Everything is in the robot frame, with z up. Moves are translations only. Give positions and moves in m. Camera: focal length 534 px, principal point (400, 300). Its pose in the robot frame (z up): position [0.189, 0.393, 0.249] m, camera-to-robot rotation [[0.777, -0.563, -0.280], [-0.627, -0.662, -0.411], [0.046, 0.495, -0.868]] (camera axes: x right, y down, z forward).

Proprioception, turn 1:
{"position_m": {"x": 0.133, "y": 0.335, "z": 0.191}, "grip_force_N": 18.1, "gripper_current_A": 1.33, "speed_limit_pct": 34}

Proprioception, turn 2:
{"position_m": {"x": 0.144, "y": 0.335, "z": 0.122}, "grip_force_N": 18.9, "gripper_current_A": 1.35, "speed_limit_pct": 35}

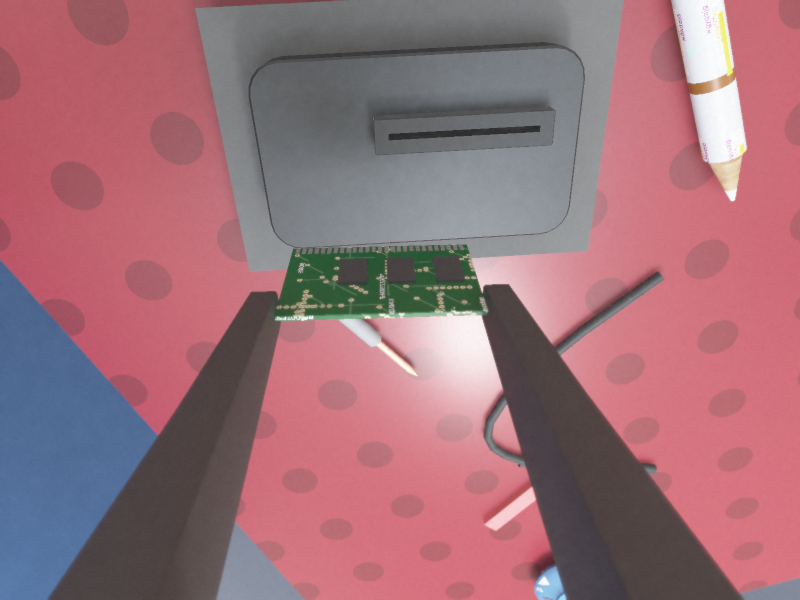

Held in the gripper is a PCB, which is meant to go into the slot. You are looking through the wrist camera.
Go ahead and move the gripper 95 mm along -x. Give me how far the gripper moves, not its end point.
{"x": -0.095, "y": 0.000, "z": 0.000}
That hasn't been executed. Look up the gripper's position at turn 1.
{"x": 0.133, "y": 0.335, "z": 0.191}
